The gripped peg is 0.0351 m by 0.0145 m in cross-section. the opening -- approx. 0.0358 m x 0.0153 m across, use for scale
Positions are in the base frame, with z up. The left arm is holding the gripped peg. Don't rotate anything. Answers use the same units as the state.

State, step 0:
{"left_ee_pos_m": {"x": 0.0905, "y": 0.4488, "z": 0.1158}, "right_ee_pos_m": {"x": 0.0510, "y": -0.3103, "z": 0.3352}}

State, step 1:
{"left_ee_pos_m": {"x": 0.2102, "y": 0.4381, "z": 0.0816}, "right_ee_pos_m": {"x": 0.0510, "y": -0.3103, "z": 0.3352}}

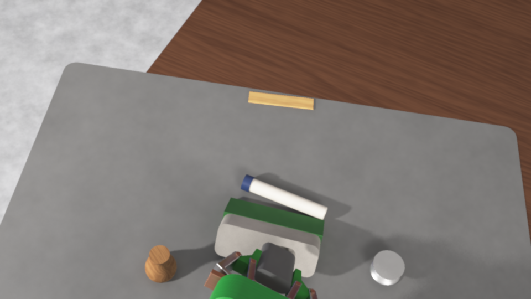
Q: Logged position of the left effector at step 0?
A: {"x": 0.0905, "y": 0.4488, "z": 0.1158}
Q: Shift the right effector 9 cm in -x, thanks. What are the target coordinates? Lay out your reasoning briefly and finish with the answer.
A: Now at {"x": 0.0510, "y": -0.3103, "z": 0.3352}
Move by {"x": -0.0900, "y": 0.0000, "z": 0.0000}
x: 0.0510 - 0.0900 = -0.0390
y: -0.3103 + 0.0000 = -0.3103
z: 0.3352 + 0.0000 = 0.3352
=> {"x": -0.0390, "y": -0.3103, "z": 0.3352}
